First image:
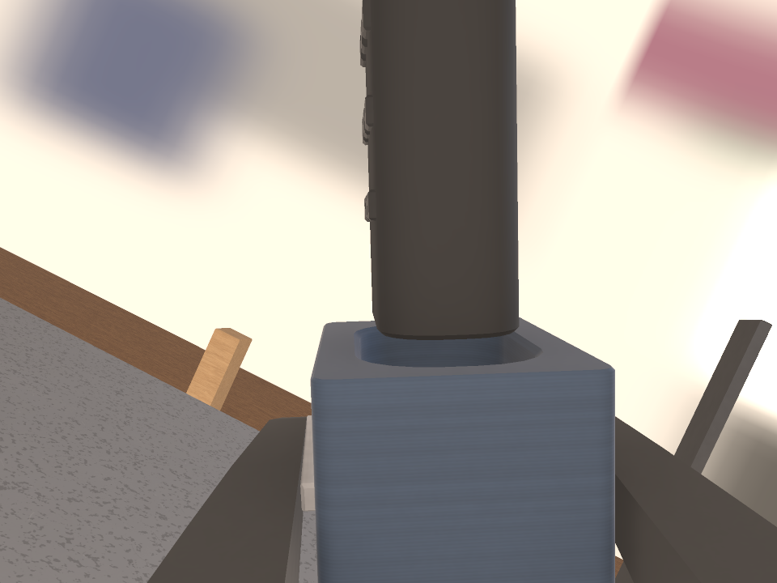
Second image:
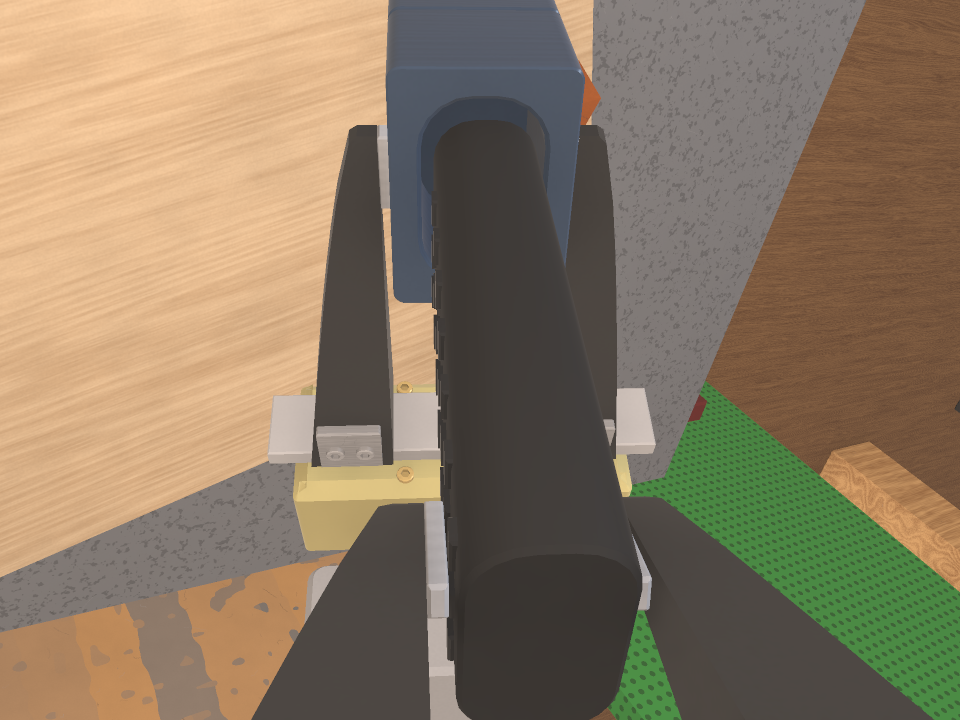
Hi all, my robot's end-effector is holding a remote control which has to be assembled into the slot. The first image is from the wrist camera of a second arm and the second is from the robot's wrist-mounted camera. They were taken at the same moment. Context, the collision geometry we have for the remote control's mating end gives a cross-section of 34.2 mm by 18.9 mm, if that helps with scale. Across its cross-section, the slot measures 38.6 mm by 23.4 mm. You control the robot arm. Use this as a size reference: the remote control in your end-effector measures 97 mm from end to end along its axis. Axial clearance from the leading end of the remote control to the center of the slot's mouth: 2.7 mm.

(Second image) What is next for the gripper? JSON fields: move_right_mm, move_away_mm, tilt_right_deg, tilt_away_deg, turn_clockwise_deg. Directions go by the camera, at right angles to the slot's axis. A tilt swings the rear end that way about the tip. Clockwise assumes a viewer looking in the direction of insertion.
{"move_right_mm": 0.0, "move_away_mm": 0.0, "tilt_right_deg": 0, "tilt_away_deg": 0, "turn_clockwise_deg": 0}
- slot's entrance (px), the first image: (439, 340)
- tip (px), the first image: (439, 322)
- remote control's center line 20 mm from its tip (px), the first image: (436, 184)
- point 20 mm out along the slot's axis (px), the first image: (436, 203)
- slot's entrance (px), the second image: (482, 196)
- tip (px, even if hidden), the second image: (483, 203)
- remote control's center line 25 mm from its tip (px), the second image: (493, 276)
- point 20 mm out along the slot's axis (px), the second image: (489, 252)
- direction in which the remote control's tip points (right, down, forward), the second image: [-0.07, -0.63, 0.77]
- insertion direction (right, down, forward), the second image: [-0.07, -0.63, 0.77]
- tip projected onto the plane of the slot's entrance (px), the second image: (482, 196)
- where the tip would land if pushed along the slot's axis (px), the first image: (439, 340)
